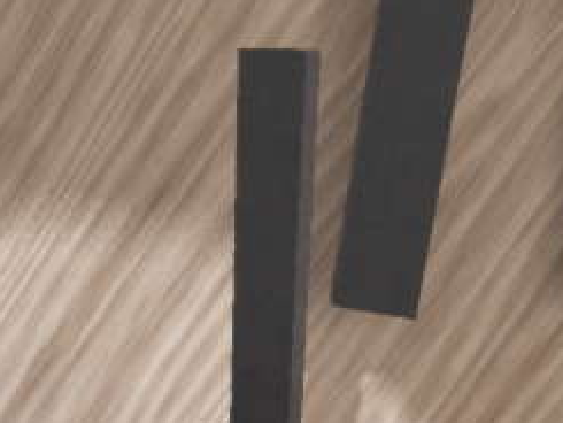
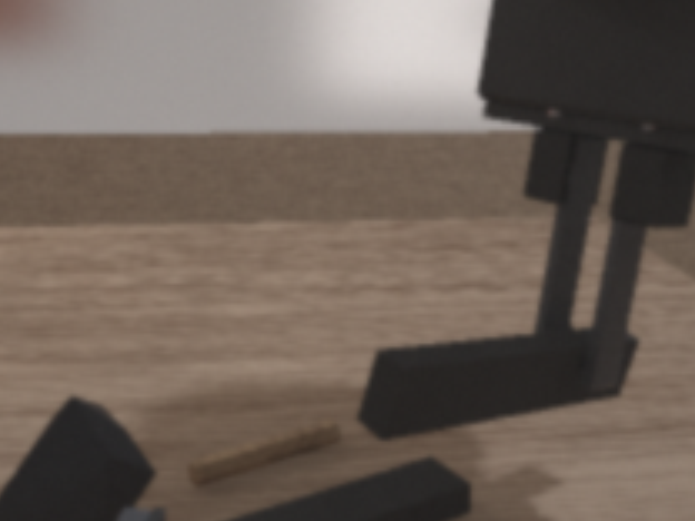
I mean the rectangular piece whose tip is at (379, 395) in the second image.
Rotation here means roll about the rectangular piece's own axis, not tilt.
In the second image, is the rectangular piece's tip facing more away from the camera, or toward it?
toward
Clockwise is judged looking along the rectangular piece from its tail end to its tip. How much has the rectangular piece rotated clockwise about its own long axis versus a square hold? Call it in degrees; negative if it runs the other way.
-9.5
